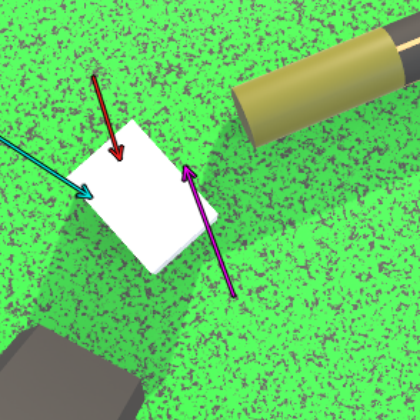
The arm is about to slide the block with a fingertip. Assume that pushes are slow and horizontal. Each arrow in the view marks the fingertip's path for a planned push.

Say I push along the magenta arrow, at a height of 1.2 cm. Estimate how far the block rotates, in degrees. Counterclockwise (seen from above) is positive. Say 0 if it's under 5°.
57
